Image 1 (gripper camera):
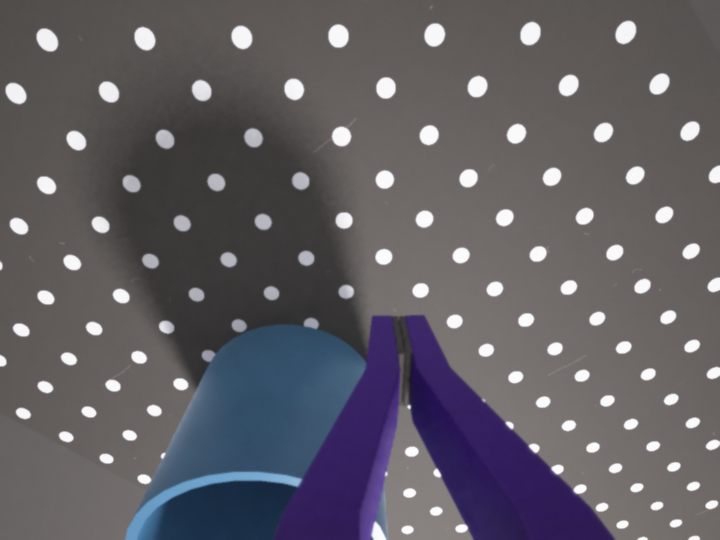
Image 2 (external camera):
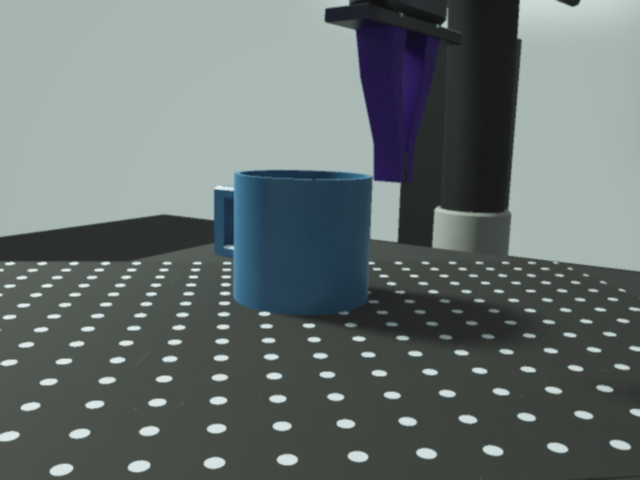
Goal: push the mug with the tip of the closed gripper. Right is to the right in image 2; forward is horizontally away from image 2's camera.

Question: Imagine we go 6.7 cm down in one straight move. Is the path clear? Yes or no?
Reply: Yes
